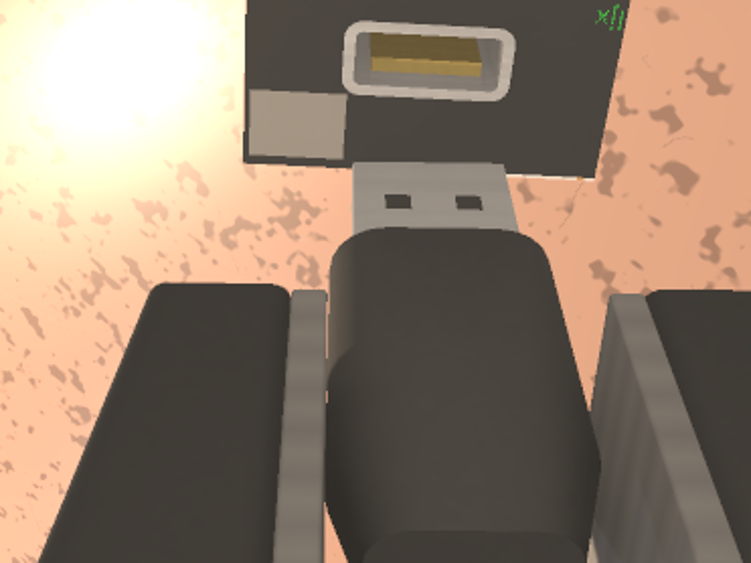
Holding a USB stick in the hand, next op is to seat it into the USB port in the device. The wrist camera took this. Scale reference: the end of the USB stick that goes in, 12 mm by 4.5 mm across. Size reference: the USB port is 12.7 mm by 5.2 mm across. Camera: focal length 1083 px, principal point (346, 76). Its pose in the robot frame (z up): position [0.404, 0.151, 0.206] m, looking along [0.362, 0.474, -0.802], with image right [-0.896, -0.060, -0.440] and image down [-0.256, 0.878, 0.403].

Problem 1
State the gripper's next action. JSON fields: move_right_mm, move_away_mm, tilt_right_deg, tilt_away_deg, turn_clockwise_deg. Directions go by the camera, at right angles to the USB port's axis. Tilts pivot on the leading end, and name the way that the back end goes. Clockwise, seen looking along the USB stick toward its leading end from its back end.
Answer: {"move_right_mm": 1.4, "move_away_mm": -5.5, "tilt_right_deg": 0, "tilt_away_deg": 0, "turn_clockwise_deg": 2}
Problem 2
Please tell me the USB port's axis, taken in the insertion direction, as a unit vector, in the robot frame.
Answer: [0.44, 0.00, -0.90]
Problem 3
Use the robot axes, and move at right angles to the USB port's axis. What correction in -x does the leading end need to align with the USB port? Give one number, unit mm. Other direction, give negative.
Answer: +0.2
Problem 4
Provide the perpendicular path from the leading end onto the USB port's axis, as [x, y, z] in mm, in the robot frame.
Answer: [-0.2, -5.7, -0.1]
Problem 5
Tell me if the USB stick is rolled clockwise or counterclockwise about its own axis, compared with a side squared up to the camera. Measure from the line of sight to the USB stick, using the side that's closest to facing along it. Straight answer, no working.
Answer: Clockwise
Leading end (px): (426, 184)
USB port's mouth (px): (427, 62)
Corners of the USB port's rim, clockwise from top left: (356, 31), (504, 39), (497, 91), (352, 84)
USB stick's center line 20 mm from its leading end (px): (447, 360)
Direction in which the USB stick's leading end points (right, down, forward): [0.00, -0.47, 0.88]
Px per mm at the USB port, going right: 11.6
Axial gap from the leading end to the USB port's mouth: 10.4 mm
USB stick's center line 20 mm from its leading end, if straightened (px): (447, 360)
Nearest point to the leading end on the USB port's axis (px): (436, 123)
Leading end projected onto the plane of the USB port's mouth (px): (419, 118)
